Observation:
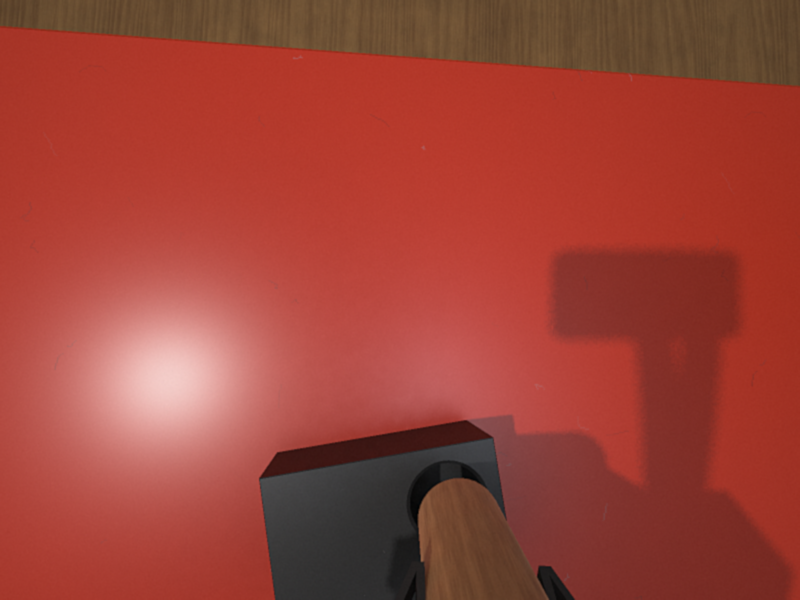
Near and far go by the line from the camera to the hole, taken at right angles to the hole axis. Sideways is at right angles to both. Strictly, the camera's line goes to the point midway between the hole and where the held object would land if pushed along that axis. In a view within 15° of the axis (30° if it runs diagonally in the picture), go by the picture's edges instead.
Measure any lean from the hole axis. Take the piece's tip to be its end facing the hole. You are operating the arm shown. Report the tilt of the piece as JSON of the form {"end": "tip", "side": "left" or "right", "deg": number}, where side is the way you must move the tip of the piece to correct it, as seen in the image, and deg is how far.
{"end": "tip", "side": "left", "deg": 5.6}
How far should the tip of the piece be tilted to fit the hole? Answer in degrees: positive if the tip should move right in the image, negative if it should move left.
-5.6°
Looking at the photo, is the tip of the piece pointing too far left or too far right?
It's pointing too far right.
